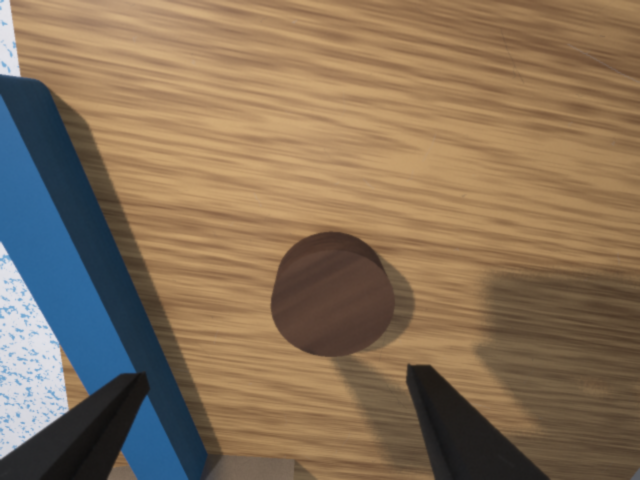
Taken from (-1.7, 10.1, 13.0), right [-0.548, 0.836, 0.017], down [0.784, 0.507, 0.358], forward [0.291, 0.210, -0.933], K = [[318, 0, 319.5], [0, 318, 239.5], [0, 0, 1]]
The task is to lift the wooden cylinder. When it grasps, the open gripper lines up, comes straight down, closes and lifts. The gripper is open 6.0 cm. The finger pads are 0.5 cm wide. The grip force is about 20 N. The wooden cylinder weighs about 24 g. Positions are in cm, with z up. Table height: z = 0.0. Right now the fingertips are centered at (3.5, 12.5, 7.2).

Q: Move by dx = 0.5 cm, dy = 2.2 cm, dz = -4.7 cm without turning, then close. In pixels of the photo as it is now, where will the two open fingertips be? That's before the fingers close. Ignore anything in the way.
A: (256, 317) and (409, 313)

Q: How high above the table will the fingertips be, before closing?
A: 2.5 cm

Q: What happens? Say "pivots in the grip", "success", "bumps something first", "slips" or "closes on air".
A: closes on air
